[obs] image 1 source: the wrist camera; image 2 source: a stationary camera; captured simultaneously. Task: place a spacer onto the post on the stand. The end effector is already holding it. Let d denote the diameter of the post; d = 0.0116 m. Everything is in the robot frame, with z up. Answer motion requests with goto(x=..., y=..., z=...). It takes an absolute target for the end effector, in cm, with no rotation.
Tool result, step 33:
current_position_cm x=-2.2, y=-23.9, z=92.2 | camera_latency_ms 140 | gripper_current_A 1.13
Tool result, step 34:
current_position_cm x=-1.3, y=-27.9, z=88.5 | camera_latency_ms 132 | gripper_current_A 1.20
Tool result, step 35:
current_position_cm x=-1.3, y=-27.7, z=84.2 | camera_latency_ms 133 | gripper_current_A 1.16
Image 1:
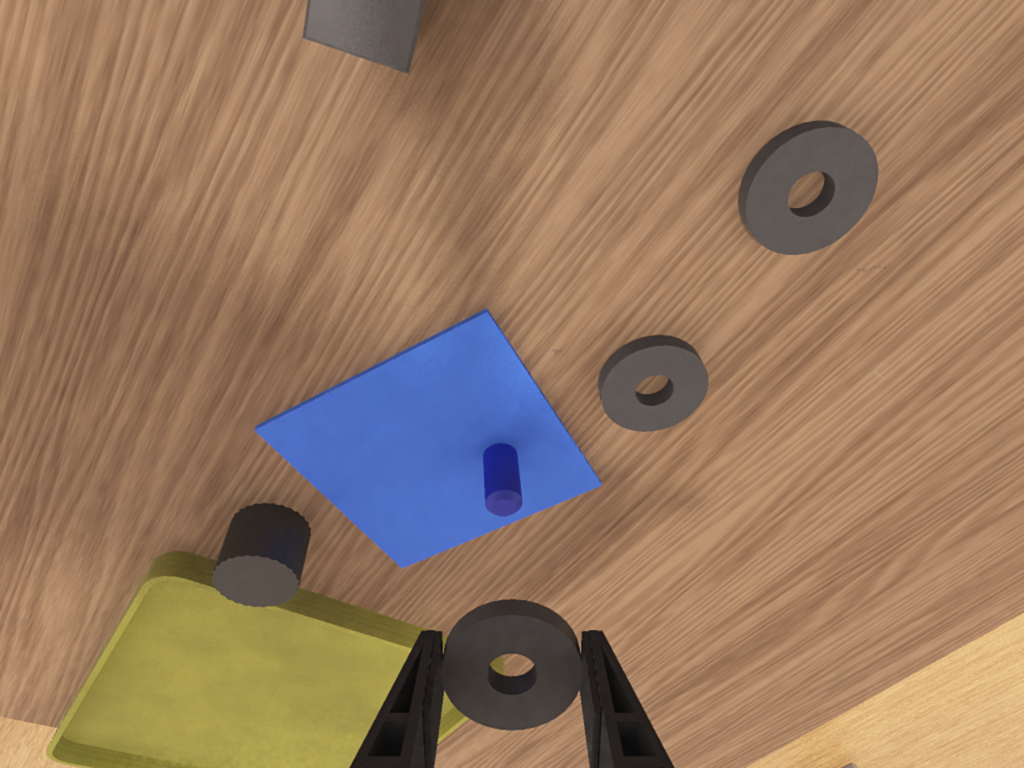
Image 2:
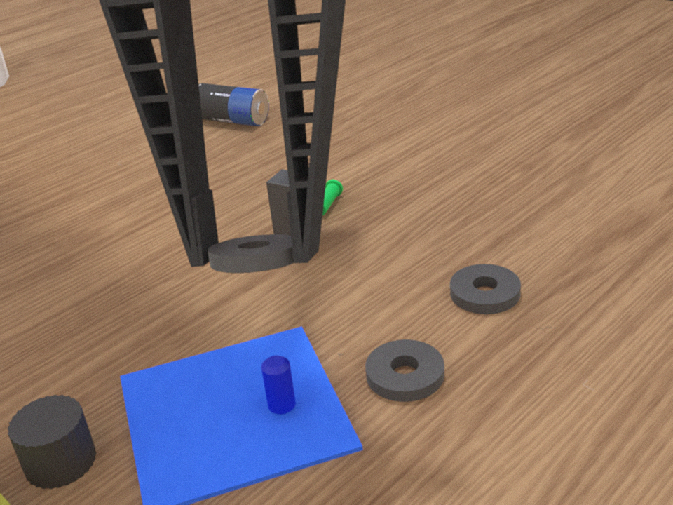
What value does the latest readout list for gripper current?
1.16 A

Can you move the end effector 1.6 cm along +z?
goto(x=-1.3, y=-27.7, z=85.8)

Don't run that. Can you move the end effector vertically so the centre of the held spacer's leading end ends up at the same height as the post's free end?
goto(x=-1.3, y=-27.7, z=79.4)
